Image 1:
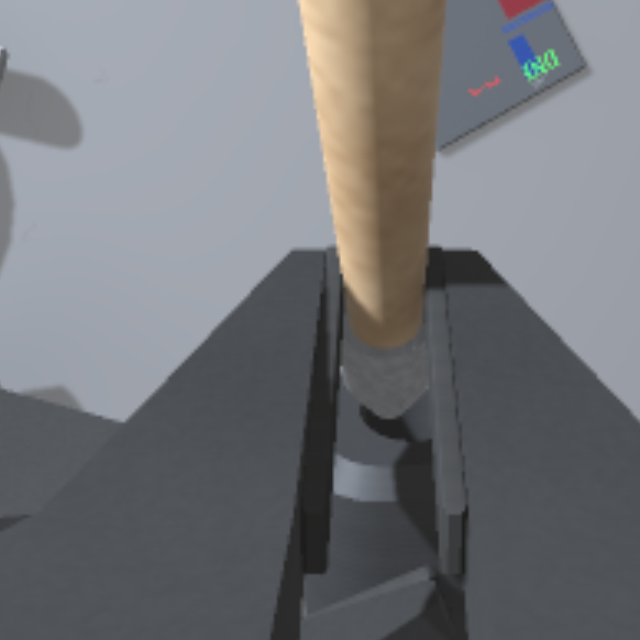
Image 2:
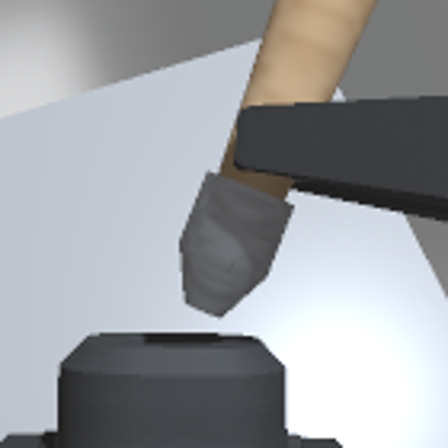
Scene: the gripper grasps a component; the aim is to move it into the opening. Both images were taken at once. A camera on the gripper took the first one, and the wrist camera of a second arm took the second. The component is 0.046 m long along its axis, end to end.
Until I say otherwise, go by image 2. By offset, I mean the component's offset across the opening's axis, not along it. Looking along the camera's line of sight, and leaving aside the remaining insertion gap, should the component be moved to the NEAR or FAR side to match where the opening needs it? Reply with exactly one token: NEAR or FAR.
FAR
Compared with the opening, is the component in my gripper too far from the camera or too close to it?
It's too close to the camera.
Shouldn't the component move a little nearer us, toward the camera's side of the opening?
No
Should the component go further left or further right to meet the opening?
left
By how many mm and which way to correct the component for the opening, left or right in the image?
2.6 mm left
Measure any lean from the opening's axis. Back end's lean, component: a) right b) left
a
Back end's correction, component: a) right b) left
b
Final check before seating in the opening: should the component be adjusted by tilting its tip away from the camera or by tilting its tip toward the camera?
It should be adjusted by tilting its tip 3.8° toward the camera.
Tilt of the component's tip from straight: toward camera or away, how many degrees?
Away, 3.8°
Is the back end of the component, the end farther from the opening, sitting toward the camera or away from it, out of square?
Toward the camera
